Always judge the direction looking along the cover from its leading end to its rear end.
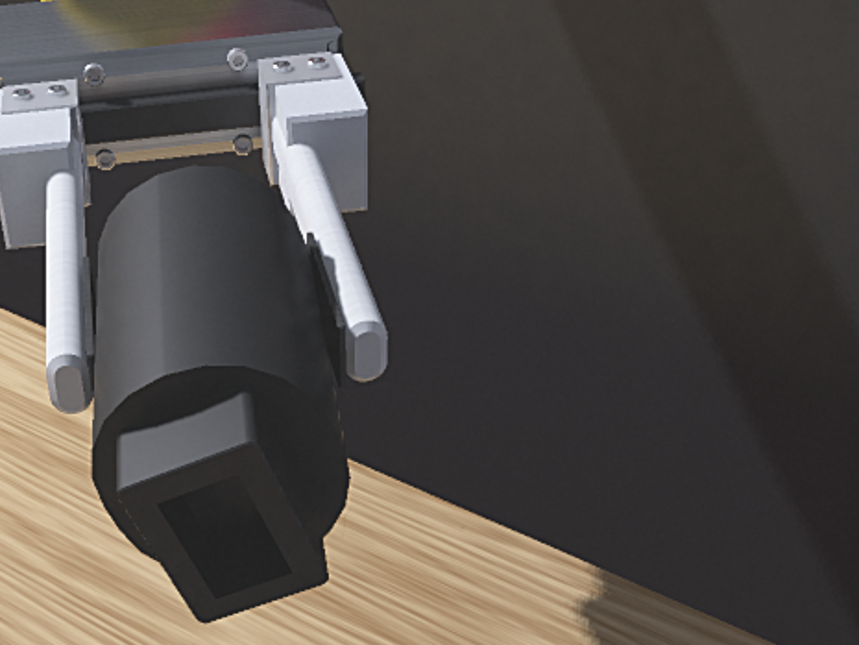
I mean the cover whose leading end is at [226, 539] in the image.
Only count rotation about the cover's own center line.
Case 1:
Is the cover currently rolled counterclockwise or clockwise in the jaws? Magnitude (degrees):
Counterclockwise, 20°

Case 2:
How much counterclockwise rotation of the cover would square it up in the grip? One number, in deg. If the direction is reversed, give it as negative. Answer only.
-20
